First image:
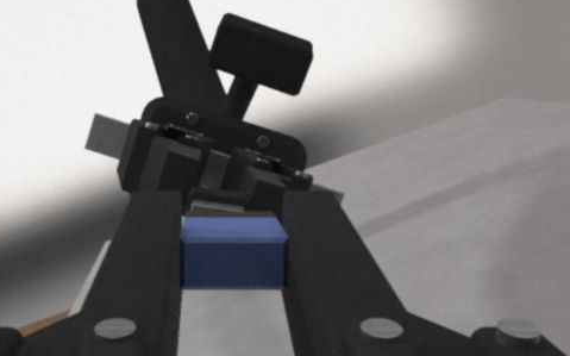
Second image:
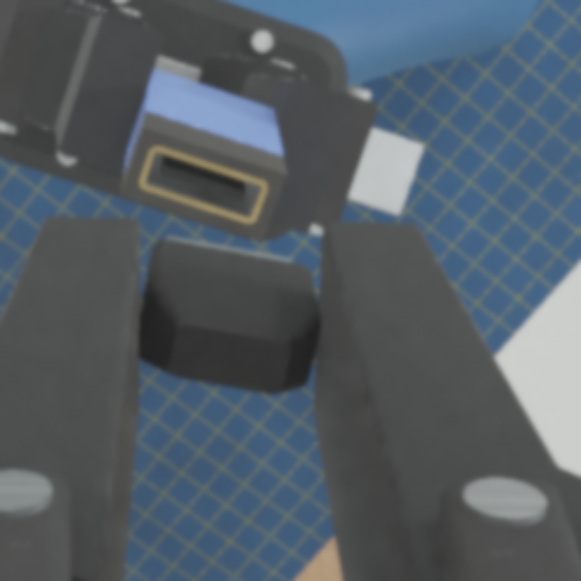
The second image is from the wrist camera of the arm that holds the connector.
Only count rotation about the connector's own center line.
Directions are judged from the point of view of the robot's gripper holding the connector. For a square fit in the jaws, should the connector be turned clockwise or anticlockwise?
anticlockwise
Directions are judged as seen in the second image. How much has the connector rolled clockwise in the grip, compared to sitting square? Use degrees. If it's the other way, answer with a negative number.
9.9
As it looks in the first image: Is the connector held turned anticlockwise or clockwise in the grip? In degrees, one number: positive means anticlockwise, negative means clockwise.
9.9
